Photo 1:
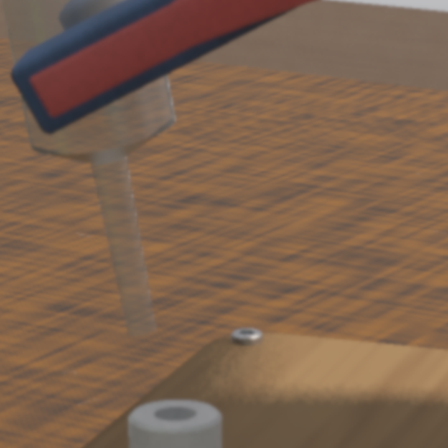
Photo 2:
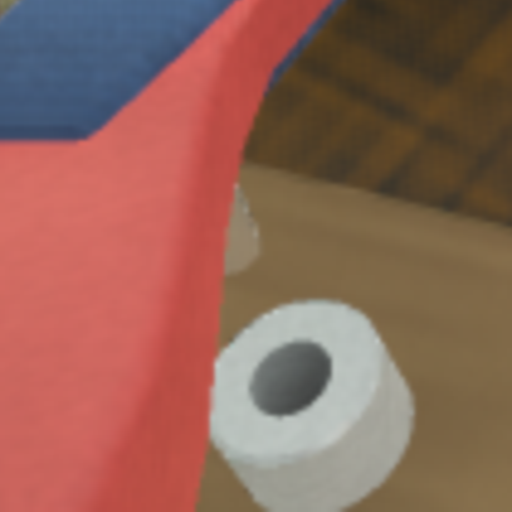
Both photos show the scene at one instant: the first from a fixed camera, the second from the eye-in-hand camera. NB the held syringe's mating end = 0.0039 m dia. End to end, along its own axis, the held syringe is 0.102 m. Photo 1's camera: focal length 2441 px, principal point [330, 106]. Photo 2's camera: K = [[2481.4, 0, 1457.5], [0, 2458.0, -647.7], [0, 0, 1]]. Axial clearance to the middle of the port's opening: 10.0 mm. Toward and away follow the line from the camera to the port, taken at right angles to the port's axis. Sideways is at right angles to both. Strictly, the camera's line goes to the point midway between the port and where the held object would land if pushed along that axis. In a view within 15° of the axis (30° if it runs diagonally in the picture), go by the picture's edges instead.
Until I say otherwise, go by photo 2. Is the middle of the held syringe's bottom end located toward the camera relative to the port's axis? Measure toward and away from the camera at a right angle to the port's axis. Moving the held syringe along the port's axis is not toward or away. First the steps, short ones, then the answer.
Photo 2: leading end at [233, 252], port at [291, 378]
Photo 1: leading end at [141, 330], port at [175, 413]
Let g be the gap along the axis, d the offset away from photo 2's camera, and s the offset to the right in photo 2
s ≈ 1.0 mm
In photo 2 it looks 8.1 mm out along the axis: 0.5 g + 0.87 d = 8.1
In photo 1 it looks 9.1 mm out along the axis: 0.95 g - 0.19 d + 0.27 s = 9.1
Solving: g = 10.0 mm, d = 3.6 mm
Final answer: No
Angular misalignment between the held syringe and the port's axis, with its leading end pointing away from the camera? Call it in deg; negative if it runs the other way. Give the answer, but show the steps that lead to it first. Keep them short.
If it were straight, the held syringe would be seen about 32° from end-on
It's seen about 42° from end-on
Its top leans 42 - 32 = 10° away from the camera, so its leading end points toward the camera
Final answer: -10
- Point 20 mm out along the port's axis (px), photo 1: [173, 239]
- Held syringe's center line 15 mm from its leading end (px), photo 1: [116, 201]
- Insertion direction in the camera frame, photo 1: [-0.01, 0.98, 0.21]
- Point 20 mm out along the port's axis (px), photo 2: [194, 229]
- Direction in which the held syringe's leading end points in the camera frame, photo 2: [-0.01, 0.82, 0.58]
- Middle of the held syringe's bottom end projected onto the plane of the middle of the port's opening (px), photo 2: [279, 324]
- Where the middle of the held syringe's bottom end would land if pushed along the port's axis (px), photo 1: [142, 418]
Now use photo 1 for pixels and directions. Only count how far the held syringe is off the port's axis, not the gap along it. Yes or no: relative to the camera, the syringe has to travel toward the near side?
No
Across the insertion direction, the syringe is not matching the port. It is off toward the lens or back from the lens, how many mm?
Toward the lens, 1.3 mm.
